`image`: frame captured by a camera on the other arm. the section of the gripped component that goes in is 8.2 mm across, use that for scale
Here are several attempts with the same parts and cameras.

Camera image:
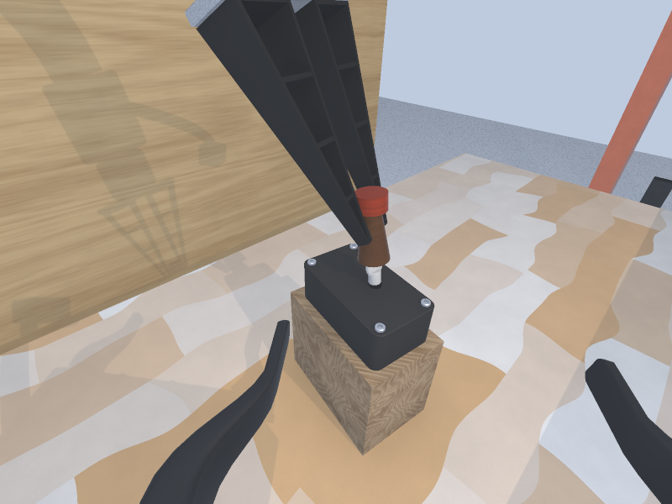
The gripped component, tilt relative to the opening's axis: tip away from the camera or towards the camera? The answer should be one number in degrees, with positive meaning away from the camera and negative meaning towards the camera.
-2
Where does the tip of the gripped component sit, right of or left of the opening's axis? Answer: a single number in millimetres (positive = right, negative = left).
-0.3
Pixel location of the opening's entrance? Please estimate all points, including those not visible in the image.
[374, 284]
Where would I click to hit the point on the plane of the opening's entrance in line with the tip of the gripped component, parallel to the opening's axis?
[374, 284]

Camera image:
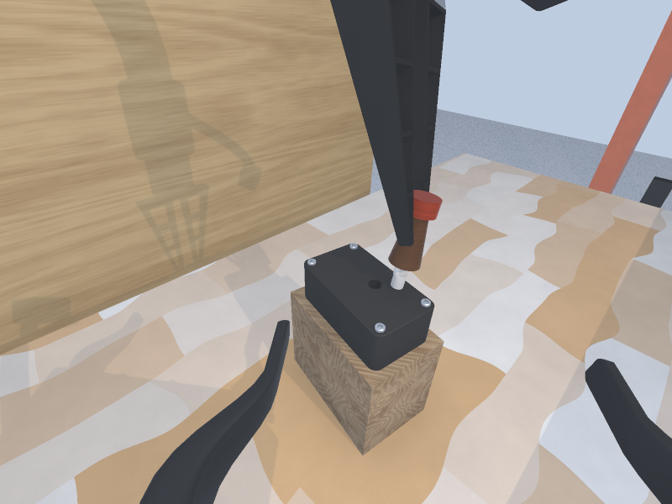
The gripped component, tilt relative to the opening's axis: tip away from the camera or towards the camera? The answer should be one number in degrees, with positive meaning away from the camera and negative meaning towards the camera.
-7
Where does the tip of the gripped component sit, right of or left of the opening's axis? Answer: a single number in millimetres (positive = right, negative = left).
13.9
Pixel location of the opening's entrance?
[374, 284]
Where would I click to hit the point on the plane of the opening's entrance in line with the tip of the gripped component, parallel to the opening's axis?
[396, 287]
